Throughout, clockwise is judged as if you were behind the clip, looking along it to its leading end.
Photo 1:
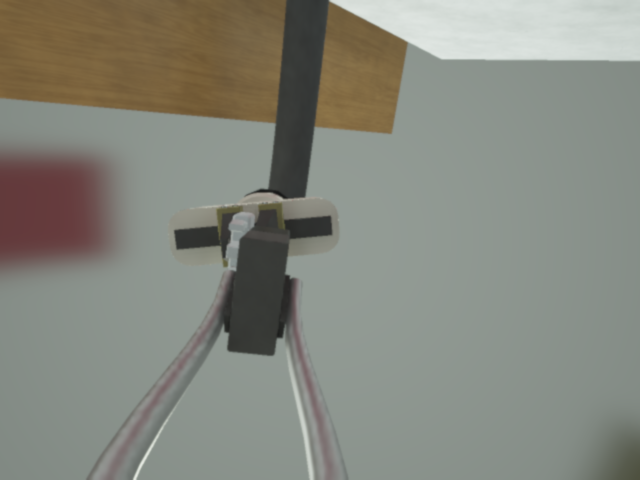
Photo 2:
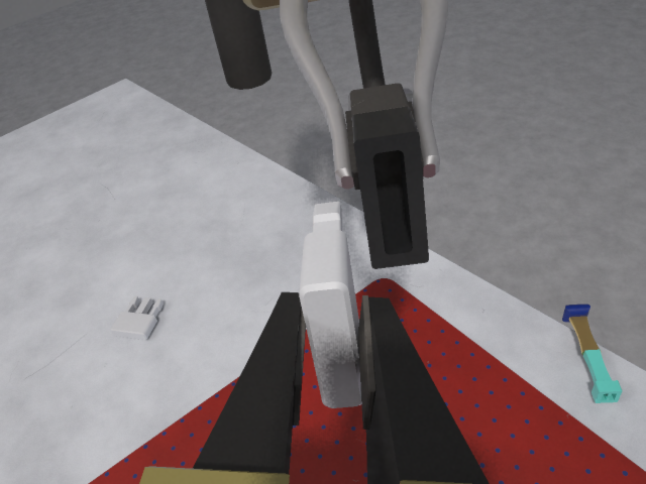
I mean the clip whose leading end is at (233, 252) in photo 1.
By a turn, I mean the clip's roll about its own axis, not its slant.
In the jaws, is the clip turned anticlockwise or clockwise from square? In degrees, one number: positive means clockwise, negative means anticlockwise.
-12
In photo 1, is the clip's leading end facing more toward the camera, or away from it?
Toward
